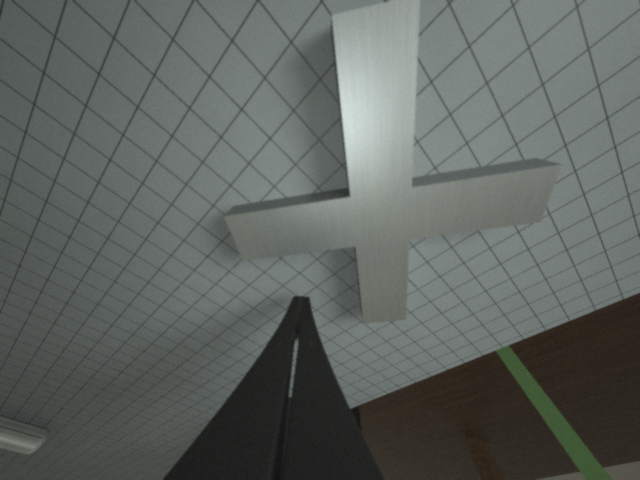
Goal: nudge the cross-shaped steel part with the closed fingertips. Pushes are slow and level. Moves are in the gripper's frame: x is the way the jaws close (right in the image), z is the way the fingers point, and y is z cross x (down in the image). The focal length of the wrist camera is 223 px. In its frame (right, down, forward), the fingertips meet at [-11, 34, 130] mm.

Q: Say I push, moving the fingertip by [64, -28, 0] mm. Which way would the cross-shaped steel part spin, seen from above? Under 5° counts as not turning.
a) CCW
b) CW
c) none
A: a

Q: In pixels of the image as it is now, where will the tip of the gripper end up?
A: [424, 263]

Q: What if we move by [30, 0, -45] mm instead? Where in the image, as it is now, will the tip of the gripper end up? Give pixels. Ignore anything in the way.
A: [365, 383]
